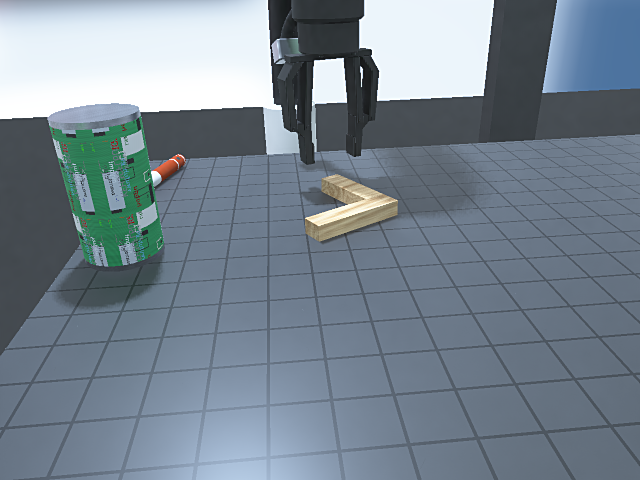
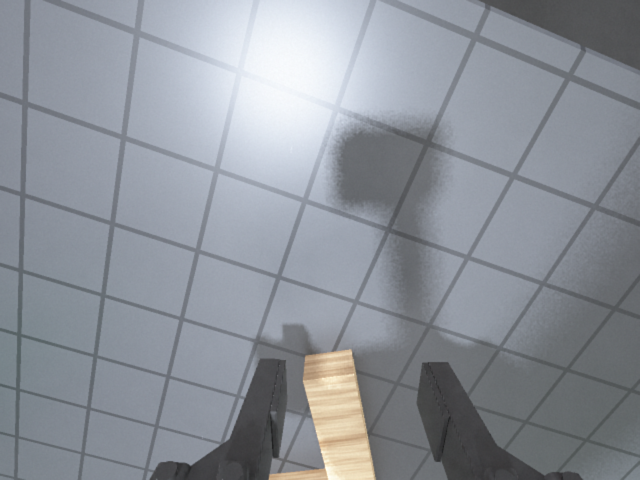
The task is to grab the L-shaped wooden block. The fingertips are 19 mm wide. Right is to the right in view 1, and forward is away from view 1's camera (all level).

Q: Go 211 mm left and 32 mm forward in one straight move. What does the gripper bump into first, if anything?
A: Nothing
